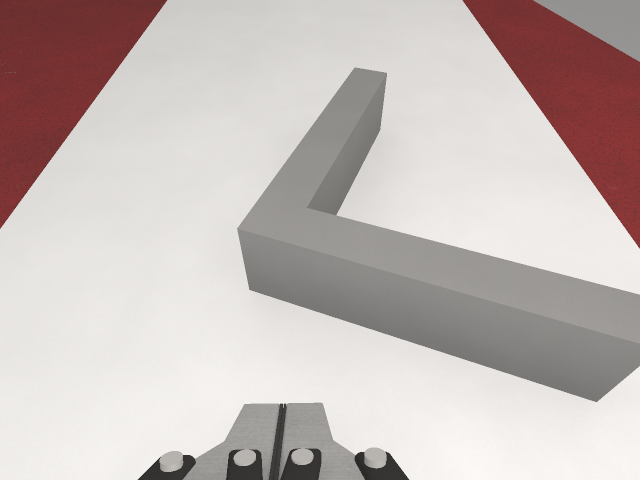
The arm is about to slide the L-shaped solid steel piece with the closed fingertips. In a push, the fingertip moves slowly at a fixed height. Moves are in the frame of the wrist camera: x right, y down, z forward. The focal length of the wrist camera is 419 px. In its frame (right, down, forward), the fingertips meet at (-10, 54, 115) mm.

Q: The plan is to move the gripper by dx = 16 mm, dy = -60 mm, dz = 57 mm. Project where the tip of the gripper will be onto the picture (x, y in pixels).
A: (336, 226)

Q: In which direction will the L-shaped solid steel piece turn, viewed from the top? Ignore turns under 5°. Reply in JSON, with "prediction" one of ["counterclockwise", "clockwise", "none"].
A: {"prediction": "clockwise"}

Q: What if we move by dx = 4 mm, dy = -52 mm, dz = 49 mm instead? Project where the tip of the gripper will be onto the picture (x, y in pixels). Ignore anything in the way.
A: (305, 245)

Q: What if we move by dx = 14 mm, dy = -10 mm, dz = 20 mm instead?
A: (334, 378)

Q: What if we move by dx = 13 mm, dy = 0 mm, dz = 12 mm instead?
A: (329, 420)
